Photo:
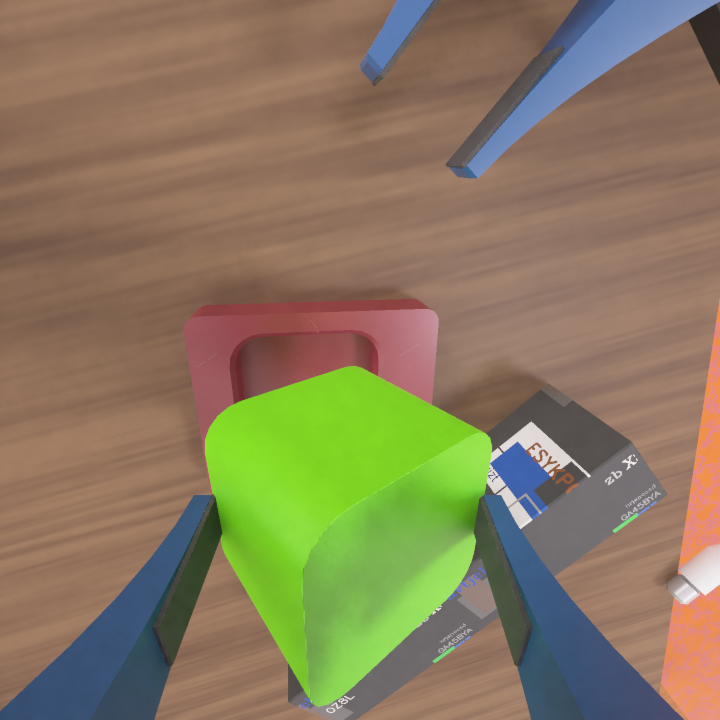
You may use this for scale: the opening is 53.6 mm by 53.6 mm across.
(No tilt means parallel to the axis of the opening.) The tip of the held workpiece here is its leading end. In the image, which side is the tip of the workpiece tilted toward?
Left
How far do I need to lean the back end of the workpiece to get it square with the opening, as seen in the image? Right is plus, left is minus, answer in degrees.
-30°
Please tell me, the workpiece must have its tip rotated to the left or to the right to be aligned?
To the right.
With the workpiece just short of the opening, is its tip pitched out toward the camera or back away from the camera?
Out toward the camera
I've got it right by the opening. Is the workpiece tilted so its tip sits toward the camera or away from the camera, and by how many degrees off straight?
Tip toward the camera, 3°
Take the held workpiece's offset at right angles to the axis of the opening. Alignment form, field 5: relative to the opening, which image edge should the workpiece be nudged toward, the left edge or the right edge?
Right edge
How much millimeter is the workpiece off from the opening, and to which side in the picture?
3.9 mm to the left
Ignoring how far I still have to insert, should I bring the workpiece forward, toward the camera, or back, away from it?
I should bring it back.
